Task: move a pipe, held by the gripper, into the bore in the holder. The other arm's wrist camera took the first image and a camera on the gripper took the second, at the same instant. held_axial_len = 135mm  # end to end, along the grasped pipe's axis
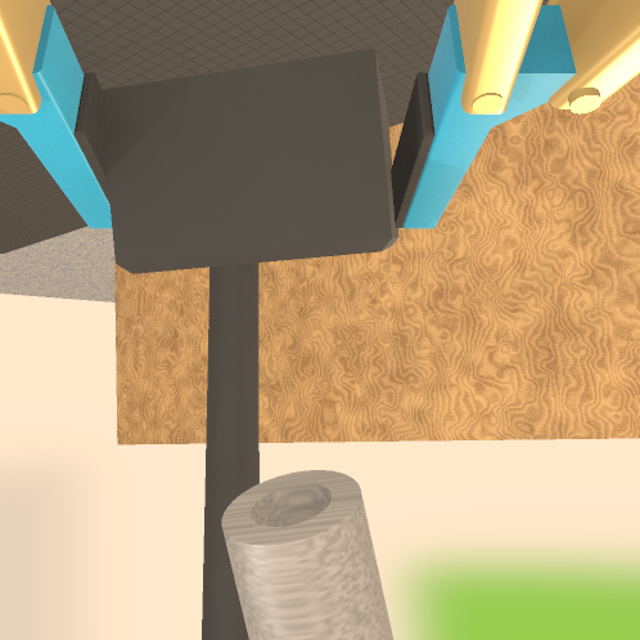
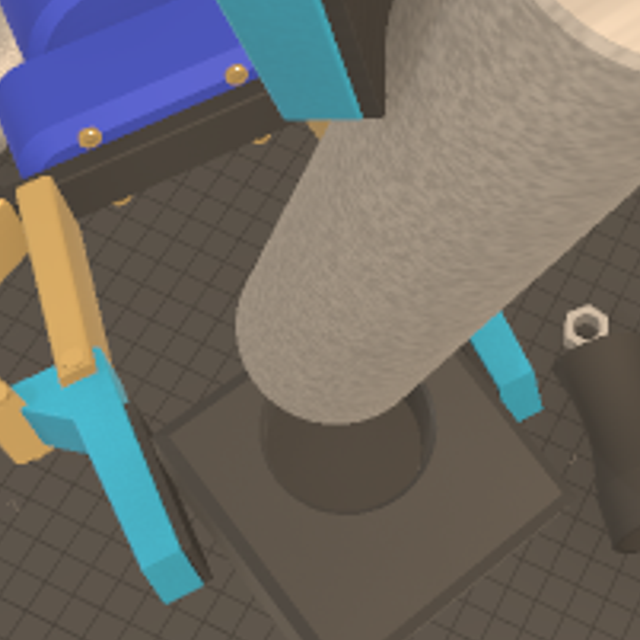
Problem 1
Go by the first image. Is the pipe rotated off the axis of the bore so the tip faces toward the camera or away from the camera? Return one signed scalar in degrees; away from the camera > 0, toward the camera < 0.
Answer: -4

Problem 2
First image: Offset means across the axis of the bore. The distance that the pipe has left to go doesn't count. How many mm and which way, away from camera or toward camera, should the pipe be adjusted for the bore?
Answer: 6 mm away from the camera.

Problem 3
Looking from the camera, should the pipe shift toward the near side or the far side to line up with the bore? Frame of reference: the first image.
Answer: Far side

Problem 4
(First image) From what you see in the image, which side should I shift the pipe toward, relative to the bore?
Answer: The right

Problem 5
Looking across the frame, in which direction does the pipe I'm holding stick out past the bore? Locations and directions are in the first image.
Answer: To the left.

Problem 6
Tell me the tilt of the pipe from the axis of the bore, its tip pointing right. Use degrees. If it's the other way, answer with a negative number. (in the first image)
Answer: -7
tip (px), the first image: (291, 503)
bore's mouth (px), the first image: (278, 259)
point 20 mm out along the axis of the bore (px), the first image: (286, 351)
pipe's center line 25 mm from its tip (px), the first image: (316, 615)
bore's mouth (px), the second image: (349, 426)
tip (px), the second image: (335, 326)
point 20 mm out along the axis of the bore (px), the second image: (355, 402)
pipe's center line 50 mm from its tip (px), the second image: (412, 227)
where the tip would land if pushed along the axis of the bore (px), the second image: (323, 399)
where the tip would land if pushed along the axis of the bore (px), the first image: (268, 260)

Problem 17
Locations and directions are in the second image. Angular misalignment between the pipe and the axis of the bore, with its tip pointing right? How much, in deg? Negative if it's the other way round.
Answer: -8

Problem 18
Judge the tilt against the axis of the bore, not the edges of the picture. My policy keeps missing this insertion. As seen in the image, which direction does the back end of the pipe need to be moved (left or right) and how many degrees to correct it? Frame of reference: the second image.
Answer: Left, 8 degrees
